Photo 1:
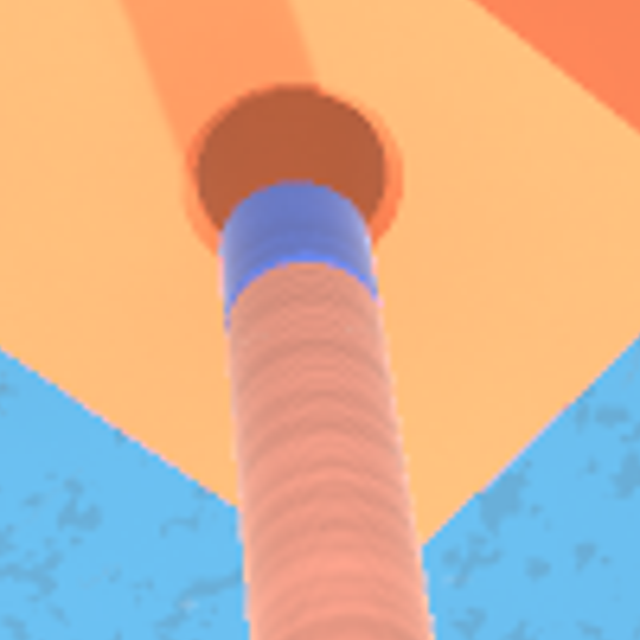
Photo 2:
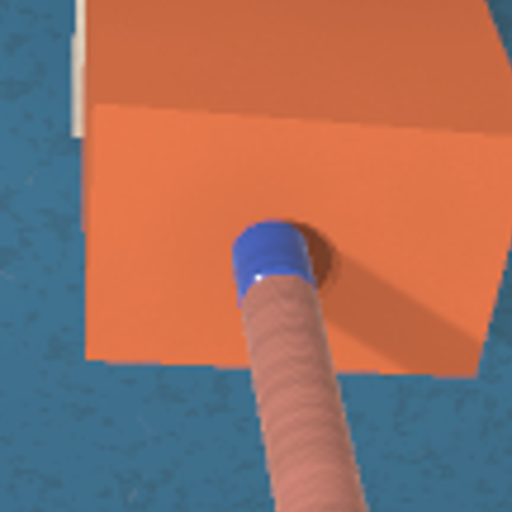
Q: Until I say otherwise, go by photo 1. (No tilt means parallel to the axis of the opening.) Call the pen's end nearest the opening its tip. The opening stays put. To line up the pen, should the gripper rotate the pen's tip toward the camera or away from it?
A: Rotate the tip 2° toward the camera.

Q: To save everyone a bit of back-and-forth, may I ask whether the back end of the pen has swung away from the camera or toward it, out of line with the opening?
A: Toward

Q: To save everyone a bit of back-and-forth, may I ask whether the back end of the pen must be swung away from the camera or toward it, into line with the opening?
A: Away

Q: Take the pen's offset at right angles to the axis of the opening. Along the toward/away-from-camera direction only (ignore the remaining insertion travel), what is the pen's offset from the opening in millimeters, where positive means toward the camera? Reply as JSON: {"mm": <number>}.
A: {"mm": -4}

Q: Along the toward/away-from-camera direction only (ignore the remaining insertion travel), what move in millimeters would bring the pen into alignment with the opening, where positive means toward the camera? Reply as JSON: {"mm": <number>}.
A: {"mm": 4}
